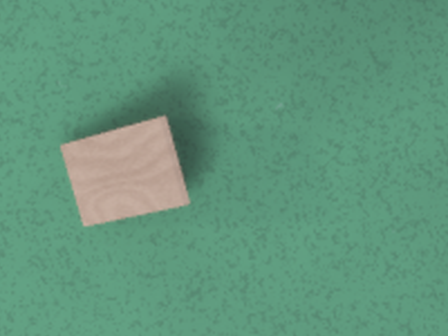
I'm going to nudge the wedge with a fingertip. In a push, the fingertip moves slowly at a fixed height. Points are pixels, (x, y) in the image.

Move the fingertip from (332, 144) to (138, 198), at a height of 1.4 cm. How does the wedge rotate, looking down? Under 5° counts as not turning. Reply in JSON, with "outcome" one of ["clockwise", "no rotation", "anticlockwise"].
{"outcome": "clockwise"}
